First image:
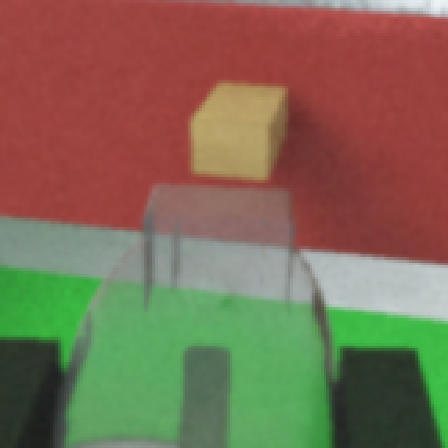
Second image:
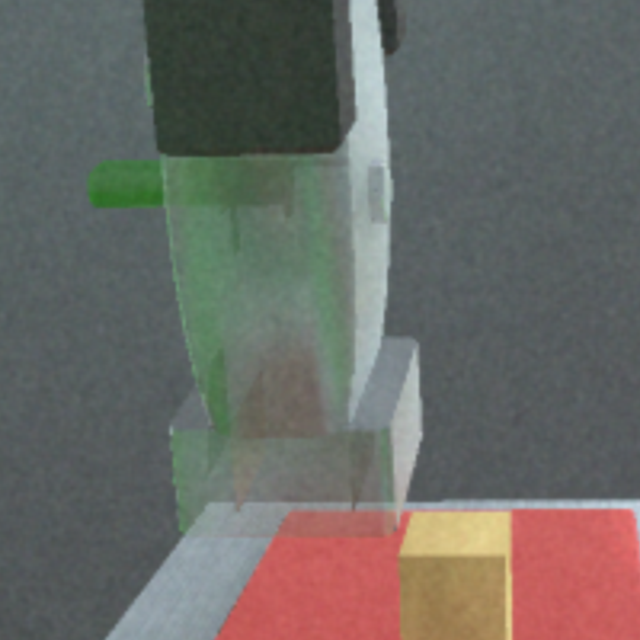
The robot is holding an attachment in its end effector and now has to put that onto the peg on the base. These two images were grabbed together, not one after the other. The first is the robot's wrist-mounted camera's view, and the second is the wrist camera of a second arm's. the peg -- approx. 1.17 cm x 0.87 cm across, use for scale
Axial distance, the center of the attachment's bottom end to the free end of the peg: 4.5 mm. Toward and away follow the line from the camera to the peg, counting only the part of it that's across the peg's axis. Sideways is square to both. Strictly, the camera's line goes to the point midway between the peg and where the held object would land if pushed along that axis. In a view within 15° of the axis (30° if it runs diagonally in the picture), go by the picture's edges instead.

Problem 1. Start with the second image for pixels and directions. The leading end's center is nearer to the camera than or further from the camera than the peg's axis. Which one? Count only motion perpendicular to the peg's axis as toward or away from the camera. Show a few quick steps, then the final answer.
The second image: leading end at (308, 482), peg at (456, 532)
The first image: leading end at (221, 238), peg at (229, 150)
Let g be the gap along the axis, d the offset away from the second image's camera, and s the offset to the right in the second image
s ≈ -12.5 mm
In the second image it looks 4.6 mm out along the axis: 0.95 g + 0.31 d + 0.02 s = 4.6
In the first image it looks 5.6 mm across the axis (right is positive): -0.83 d - 0.55 s = 5.6
Solving: g = 4.6 mm, d = 1.5 mm
Answer: Further

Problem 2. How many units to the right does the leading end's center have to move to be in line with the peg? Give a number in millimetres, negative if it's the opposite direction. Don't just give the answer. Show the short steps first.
Leading end at (308, 482), peg at (456, 532)
Gap along the axis ≈ 4.5 mm
Pushed straight on, it lands at (310, 533)
Its miss has a component of 146.4 px to the left
Scale that way ≈ 11.67 px/mm
Offset = 146.4 / 11.67 = 12.5 mm
Answer: 12.5

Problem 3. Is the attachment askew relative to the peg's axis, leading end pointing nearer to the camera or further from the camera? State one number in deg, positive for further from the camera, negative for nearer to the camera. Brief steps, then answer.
If it were straight, the attachment would be seen about 74° from end-on
It's seen about 65° from end-on
Its tail end leans 74 - 65 = 9° nearer to the camera, so its leading end points further from the camera
Answer: 9

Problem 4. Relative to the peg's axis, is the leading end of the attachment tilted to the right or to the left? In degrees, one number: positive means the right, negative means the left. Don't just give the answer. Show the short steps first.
Leading end at (308, 482)
20 mm back along its center line: (292, 259)
If it were straight, that would be at (300, 251)
The difference has a component of 6.1 px to the left
At about 12.09 px/mm, that's 6.1 / 12.09 = 0.5 mm
Its tail end leans asin(0.5 / 20) = 1° that way, so its leading end points to the right
Answer: 1

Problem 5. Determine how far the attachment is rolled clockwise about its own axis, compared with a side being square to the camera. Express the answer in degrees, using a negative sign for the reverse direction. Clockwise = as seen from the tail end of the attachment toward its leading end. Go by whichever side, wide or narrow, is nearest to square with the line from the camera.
12
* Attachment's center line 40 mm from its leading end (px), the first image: (195, 440)
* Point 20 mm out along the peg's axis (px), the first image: (194, 211)
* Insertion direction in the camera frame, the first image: [0.17, -0.36, 0.92]
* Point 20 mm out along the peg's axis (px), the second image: (451, 302)
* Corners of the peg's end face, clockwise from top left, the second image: (412, 512), (510, 511), (504, 555), (398, 555)
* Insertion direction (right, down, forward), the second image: [0.02, 0.99, 0.12]
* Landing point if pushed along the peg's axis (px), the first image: (228, 224)

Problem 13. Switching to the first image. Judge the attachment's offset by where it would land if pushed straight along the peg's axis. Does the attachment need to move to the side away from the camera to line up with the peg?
No

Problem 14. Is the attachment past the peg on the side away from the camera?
Yes
